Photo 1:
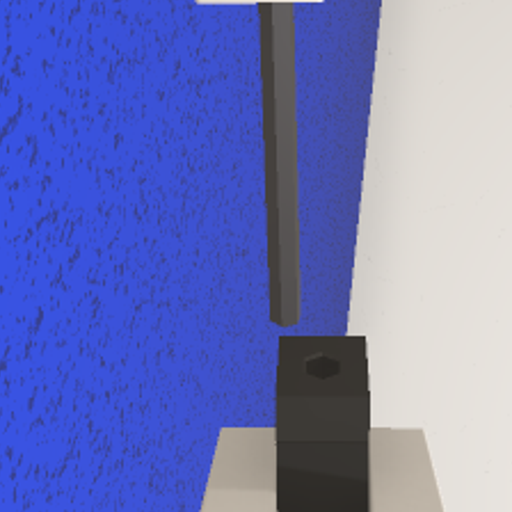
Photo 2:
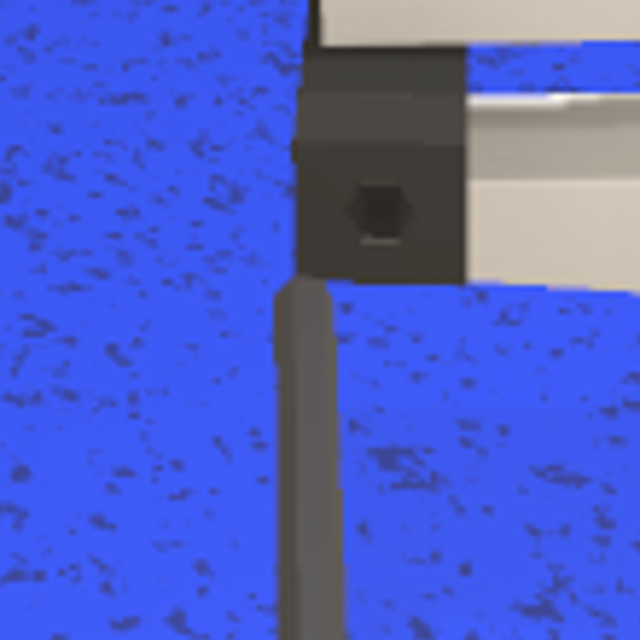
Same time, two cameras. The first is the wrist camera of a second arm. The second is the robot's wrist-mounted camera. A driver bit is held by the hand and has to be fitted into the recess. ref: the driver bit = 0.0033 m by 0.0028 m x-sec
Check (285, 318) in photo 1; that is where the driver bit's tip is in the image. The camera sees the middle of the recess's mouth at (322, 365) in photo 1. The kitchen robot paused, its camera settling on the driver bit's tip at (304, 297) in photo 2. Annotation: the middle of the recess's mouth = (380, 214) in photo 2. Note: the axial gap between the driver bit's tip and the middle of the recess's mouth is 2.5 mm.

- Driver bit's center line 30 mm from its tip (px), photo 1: (277, 43)
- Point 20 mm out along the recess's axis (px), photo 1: (322, 178)
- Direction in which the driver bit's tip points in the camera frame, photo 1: [0.02, 0.94, 0.35]
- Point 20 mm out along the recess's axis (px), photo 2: (367, 445)
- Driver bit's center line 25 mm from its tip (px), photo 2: (311, 621)
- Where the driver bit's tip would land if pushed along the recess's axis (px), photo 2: (307, 271)
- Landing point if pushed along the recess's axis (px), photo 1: (285, 340)

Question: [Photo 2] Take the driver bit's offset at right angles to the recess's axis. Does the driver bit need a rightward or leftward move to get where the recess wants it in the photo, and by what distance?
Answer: Rightward, 4 mm

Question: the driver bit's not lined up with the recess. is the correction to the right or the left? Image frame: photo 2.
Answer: to the right

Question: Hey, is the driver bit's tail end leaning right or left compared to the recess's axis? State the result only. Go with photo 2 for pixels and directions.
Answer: Right

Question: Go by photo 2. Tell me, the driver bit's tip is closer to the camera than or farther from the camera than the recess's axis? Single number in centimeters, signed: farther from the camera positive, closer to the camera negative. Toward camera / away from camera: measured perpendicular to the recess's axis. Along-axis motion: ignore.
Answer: 0.4

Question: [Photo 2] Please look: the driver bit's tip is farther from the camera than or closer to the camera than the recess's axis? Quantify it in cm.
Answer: Farther, 0.4 cm

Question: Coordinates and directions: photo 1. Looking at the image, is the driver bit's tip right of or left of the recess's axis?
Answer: Left
